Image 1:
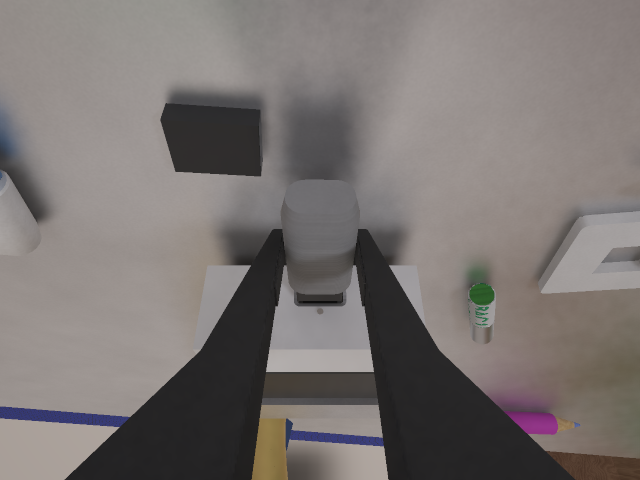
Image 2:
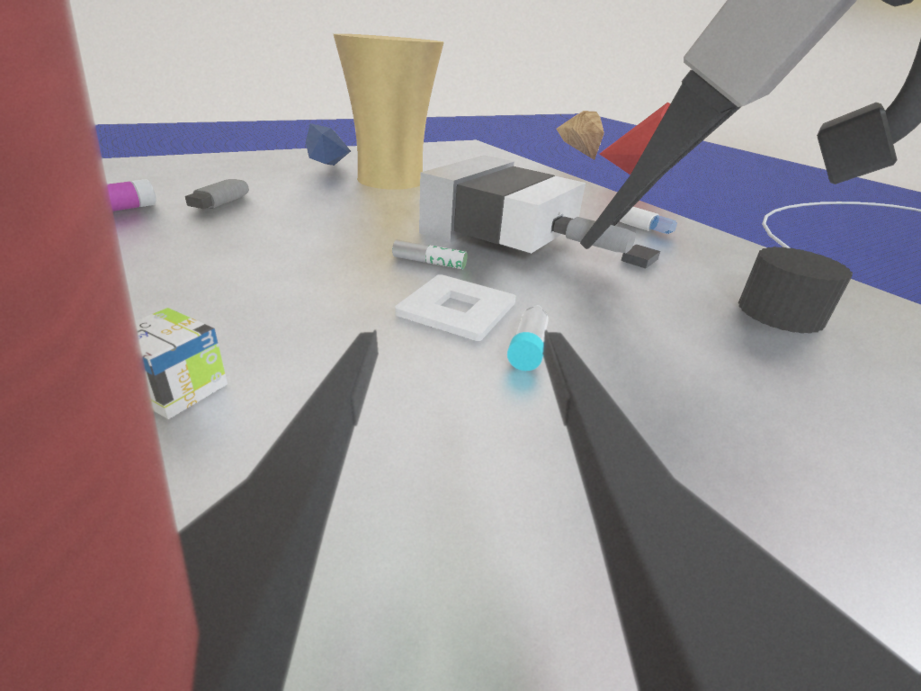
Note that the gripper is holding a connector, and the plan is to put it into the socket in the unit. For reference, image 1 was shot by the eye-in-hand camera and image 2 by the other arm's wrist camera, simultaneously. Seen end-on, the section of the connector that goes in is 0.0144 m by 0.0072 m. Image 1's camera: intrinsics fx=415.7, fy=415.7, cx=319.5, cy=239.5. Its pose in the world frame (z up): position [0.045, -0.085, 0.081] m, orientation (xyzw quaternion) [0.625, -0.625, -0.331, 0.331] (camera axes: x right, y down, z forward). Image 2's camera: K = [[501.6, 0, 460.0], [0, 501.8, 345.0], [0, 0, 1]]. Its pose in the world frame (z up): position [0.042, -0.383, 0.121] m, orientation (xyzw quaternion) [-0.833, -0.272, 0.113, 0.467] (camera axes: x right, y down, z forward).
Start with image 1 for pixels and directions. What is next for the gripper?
It's lined up and straight, so guide it straight in.
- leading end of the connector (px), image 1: [319, 291]
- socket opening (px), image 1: [320, 292]
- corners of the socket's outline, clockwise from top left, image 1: [297, 282], [342, 282], [343, 303], [297, 303]
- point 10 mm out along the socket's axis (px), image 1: [320, 277]
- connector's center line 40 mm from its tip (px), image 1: [320, 215]
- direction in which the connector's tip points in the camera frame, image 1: [-0.01, 0.56, 0.83]
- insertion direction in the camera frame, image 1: [0.00, 0.56, 0.83]
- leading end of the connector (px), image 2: [558, 223]
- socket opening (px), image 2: [557, 223]
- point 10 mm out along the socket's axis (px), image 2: [571, 227]
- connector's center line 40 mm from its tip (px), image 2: [618, 239]
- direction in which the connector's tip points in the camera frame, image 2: [-0.82, -0.35, 0.45]
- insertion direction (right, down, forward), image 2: [-0.83, -0.35, 0.44]
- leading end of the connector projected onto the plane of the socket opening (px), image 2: [557, 223]
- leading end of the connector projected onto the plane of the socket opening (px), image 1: [319, 292]
